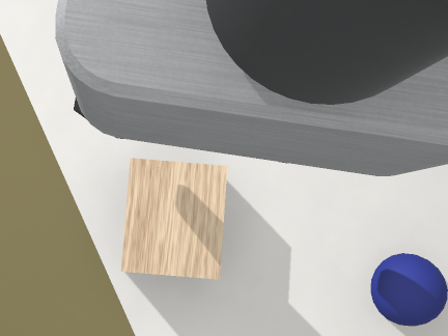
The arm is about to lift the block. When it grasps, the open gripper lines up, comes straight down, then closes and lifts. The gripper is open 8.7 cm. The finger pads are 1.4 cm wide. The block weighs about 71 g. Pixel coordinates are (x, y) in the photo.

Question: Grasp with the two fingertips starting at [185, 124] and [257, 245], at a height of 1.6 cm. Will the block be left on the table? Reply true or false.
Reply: true
